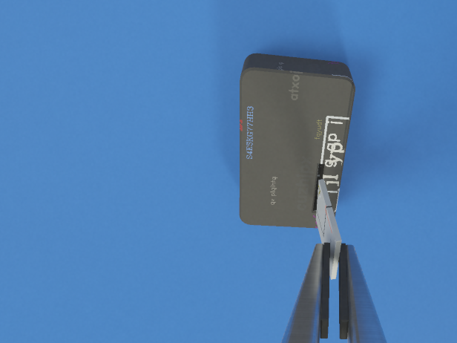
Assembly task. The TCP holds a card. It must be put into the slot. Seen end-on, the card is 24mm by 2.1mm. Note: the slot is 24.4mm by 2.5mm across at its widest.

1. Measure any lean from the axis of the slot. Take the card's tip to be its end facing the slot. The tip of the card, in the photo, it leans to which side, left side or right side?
left

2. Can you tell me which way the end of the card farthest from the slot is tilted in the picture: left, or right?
Right

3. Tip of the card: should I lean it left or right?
Right.

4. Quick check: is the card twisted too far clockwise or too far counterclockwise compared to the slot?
counterclockwise

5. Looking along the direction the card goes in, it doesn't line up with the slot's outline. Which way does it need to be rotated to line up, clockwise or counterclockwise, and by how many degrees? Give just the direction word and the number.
clockwise 4

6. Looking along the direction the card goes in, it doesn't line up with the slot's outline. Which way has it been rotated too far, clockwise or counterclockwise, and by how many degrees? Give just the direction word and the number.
counterclockwise 4

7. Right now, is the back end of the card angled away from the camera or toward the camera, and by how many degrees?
Away from the camera, 13 degrees

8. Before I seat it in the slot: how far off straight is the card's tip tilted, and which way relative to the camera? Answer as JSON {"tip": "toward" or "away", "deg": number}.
{"tip": "toward", "deg": 13}

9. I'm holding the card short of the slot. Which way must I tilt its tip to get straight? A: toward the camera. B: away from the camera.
B
